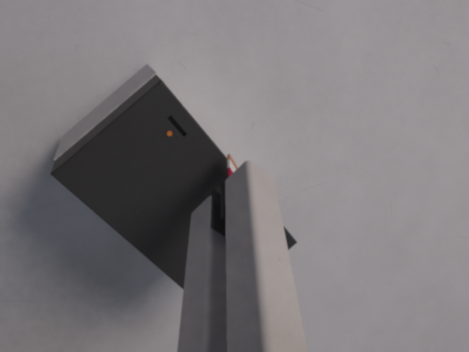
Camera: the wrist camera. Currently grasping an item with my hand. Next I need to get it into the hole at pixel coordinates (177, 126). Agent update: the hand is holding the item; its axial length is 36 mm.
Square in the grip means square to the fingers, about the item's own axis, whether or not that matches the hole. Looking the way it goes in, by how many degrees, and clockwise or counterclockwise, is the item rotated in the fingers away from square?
It's rotated 22° clockwise away from square.

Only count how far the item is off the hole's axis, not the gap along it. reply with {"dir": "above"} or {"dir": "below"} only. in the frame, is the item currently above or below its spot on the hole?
{"dir": "below"}

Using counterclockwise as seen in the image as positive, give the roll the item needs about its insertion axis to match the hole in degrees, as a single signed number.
8

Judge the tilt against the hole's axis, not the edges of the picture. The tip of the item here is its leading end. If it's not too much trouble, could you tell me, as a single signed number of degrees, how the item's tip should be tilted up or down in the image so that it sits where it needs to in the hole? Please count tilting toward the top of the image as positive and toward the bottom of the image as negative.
-12°

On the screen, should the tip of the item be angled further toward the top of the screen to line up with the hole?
No

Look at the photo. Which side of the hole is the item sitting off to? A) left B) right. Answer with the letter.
B

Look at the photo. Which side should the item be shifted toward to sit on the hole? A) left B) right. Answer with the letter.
A

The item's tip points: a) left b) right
b

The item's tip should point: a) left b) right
a

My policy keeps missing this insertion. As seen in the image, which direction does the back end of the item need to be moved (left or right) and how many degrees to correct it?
Right, 15 degrees
